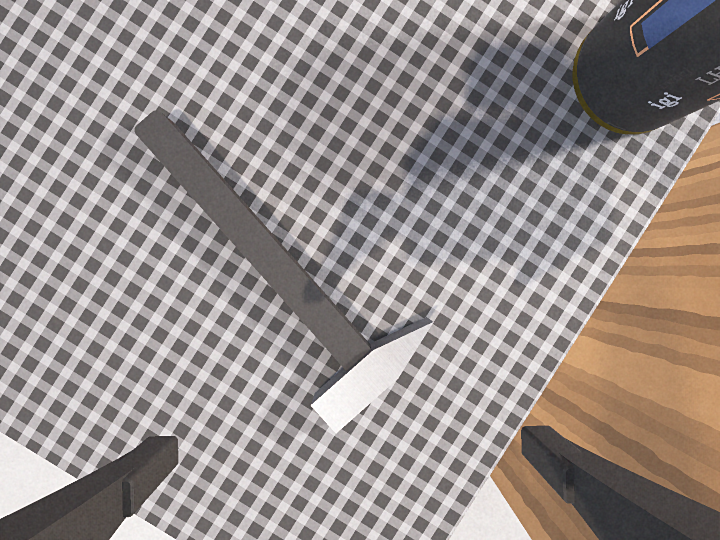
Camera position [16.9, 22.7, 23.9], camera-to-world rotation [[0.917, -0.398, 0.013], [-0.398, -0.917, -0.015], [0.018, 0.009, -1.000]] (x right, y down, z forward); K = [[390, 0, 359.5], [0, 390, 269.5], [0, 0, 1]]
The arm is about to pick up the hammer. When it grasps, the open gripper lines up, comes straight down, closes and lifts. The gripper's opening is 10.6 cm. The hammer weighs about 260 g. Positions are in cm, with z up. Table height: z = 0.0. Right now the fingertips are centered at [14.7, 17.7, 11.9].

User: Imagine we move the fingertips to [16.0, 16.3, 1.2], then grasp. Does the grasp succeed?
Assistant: Yes.

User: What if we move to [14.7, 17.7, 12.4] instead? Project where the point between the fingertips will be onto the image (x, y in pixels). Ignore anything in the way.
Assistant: [351, 453]

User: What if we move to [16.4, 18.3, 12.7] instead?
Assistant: [397, 415]
